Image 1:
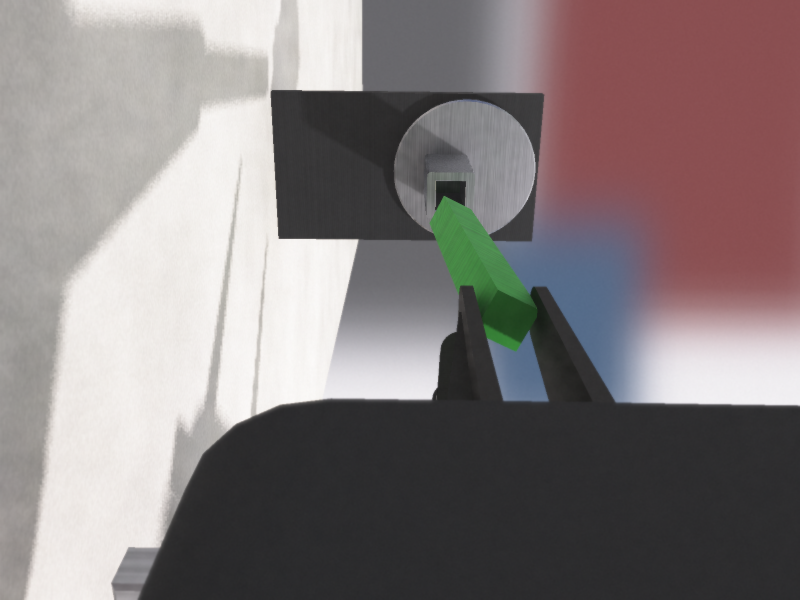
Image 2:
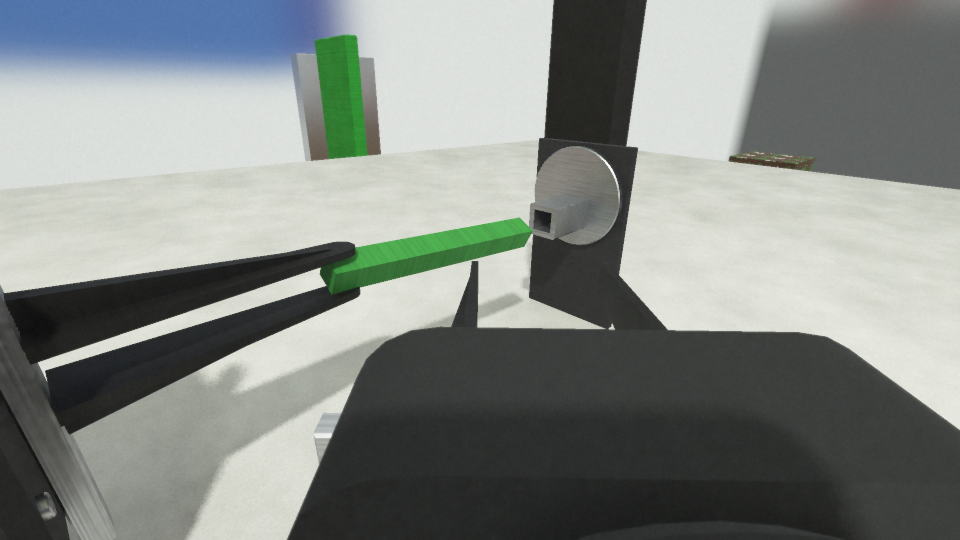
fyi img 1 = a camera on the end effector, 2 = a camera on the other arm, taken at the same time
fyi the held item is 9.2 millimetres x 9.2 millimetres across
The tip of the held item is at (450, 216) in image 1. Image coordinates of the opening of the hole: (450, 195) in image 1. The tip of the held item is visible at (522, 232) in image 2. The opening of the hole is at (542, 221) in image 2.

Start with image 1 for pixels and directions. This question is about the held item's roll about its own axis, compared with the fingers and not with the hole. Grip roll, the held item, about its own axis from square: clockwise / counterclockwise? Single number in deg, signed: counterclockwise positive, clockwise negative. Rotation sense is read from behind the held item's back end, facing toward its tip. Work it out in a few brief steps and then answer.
Across its tip, its midline runs from (443, 229) to (457, 202)
Square in the fingers, that would run from (449, 231) to (450, 200)
So it's rolled about 26° clockwise
Answer: -26
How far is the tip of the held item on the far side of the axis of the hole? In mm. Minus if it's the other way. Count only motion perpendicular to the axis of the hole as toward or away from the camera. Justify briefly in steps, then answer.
Image 1: tip at (450, 216), hole at (450, 195)
Image 2: tip at (522, 232), hole at (542, 221)
Let g be the gap along the axis, d the offset away from image 1's camera, and s the offset to the right in image 1
s ≈ -1.5 mm
In image 1 it looks 5.8 mm out along the axis: 0.27 g + 0.96 d + 0.01 s = 5.8
In image 2 it looks 9.7 mm out along the axis: 0.62 g - 0.77 d - 0.16 s = 9.7
Solving: g = 16.9 mm, d = 1.3 mm
Answer: 1.3
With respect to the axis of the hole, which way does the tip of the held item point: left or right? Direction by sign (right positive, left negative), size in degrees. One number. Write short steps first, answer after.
Tip at (450, 216)
50 mm back along its center line: (475, 263)
If it were straight, that would be at (463, 276)
The difference has a component of 14.8 px right
At about 4.27 px/mm, that's 14.8 / 4.27 = 3.5 mm
Its back end leans asin(3.5 / 50) = 4° that way, so its tip points left
Answer: -4
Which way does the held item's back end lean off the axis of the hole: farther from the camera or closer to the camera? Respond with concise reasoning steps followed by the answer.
If it were straight, the held item would be seen about 17° from end-on
It's seen about 15° from end-on
Its back end leans 17 - 15 = 2° closer to the camera, so its tip points farther from the camera
Answer: closer
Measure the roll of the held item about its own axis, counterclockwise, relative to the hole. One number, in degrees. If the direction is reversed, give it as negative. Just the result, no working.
-27
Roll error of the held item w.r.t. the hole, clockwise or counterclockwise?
clockwise
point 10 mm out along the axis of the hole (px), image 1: (452, 204)
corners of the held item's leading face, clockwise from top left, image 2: (519, 217), (533, 230), (524, 246), (511, 233)
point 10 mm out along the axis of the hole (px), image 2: (528, 225)
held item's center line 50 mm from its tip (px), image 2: (429, 252)
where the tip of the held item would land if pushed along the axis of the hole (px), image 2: (544, 224)
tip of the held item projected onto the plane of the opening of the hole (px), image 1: (446, 201)
